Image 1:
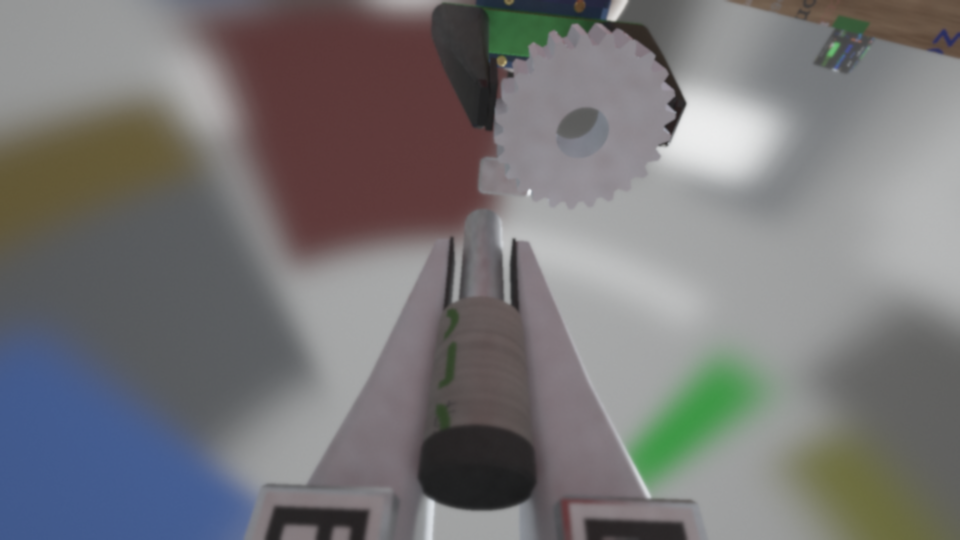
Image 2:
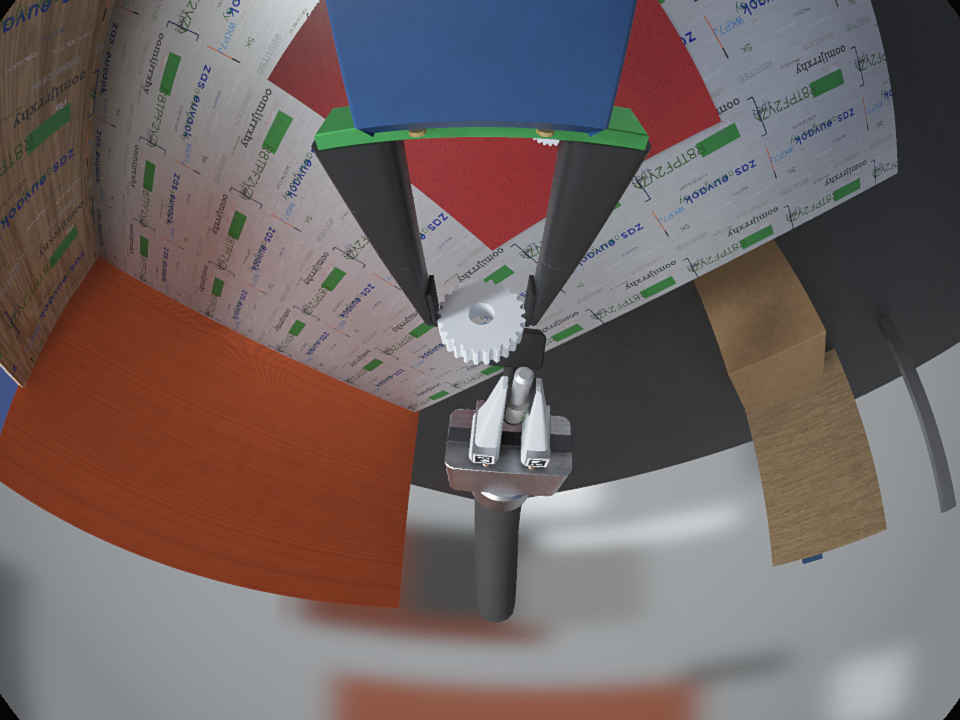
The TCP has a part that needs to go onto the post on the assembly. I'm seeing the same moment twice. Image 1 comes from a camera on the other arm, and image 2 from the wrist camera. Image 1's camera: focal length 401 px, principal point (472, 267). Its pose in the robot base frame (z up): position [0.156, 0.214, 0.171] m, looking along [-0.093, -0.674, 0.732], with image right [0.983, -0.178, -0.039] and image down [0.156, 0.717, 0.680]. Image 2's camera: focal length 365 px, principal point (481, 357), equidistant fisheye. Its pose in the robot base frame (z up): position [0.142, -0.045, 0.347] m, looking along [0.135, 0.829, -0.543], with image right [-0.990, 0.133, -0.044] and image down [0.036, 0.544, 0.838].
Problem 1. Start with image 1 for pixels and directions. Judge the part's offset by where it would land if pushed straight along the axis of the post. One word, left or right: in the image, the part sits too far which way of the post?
right
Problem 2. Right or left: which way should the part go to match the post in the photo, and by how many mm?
Left, 30.3 mm
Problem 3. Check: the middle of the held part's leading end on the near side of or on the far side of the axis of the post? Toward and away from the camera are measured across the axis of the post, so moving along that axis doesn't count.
near side
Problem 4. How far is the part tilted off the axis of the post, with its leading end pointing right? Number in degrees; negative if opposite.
0
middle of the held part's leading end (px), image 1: (582, 133)
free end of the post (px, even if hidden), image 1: (483, 220)
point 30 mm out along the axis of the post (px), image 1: (484, 173)
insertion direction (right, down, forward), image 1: [-0.03, 0.64, -0.77]
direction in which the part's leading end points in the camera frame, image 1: [-0.03, 0.64, -0.77]
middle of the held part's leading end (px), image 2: (481, 326)
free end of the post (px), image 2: (524, 374)
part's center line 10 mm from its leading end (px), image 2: (481, 317)
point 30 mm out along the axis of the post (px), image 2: (531, 348)
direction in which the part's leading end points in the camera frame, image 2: [0.00, 0.44, 0.90]
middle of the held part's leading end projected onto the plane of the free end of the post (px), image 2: (481, 332)
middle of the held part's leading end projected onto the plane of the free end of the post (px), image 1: (586, 143)
